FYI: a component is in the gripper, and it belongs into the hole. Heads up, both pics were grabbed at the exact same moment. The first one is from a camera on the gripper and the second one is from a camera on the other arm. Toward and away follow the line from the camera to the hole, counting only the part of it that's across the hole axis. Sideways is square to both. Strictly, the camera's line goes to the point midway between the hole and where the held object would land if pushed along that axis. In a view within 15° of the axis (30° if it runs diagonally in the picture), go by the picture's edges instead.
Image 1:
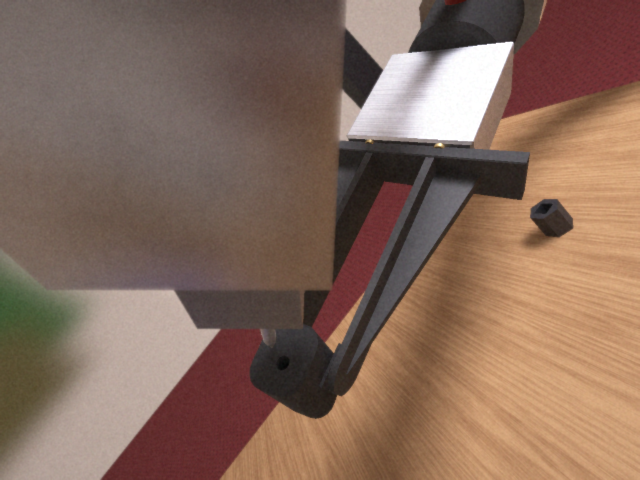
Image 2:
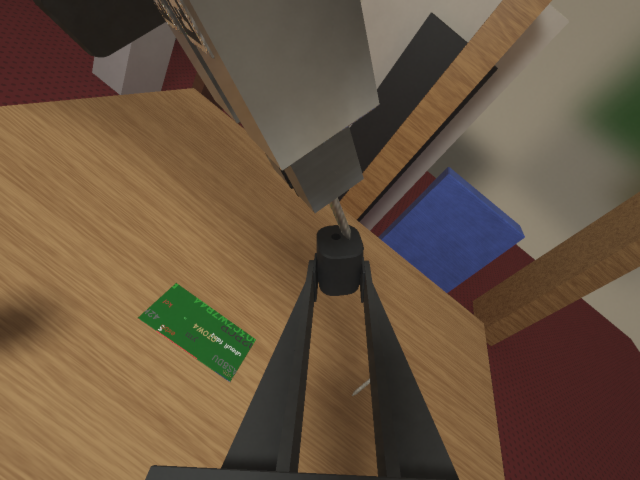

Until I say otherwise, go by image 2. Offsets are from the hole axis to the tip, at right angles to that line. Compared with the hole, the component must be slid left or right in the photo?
Left
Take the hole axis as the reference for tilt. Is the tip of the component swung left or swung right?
It's swung right.
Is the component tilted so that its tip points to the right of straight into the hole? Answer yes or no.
yes
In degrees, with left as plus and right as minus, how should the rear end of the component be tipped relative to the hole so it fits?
-17°
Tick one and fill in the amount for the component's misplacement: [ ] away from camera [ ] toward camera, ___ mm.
Toward camera, 2.3 mm
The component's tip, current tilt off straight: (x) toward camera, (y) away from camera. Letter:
y
